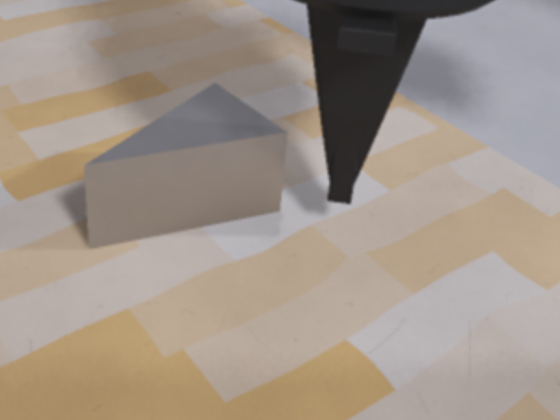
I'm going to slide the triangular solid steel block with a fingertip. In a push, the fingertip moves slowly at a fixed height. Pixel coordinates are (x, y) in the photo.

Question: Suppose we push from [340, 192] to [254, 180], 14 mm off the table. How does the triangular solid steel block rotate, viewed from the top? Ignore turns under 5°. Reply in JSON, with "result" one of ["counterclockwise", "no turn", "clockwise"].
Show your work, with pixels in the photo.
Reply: In the photo, it goes mostly left.
The center of mass is at [198, 164]. Projected to the push's height, it's at [198, 172].
The push's line passes through the center of mass.
Pushing left, through the center of mass, slides it with almost no turn.
Answer: {"result": "no turn"}
